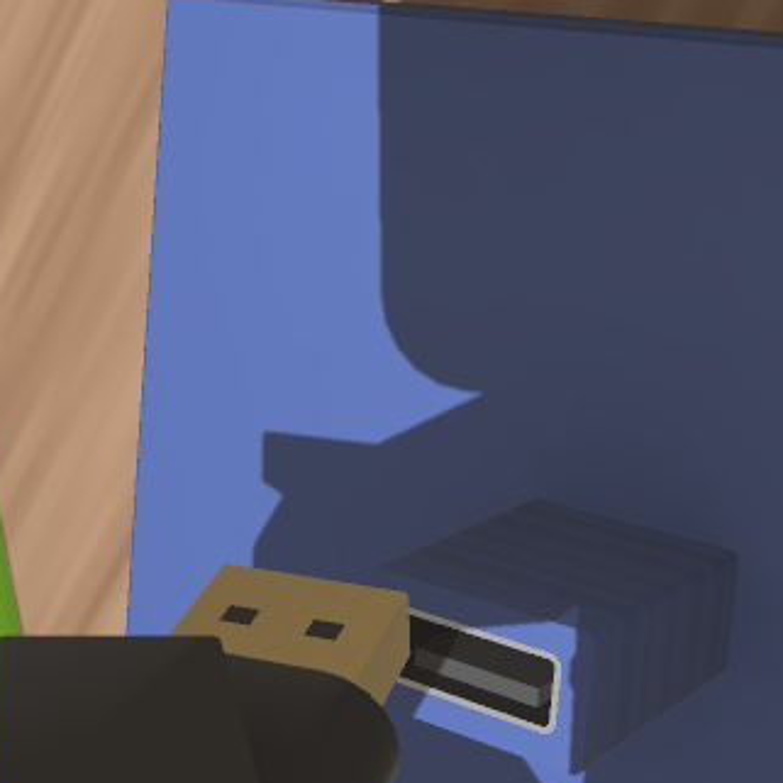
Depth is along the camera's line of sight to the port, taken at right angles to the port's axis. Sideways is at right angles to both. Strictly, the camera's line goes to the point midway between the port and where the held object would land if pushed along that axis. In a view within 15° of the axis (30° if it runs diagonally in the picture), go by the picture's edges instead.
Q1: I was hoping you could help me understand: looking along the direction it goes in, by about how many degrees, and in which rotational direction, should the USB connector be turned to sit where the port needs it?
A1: 2° clockwise

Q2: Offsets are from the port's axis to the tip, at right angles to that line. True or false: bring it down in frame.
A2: True

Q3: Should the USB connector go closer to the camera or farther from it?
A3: Farther

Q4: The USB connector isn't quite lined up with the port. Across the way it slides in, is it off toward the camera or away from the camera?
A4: toward

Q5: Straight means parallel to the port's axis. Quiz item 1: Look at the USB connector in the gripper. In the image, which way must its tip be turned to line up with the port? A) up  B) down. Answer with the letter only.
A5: B

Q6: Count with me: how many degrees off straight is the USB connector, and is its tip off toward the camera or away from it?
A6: 3 degrees, away from the camera.

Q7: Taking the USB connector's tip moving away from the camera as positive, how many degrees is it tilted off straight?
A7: 3°

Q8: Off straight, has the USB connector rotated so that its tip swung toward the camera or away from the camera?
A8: Away from the camera
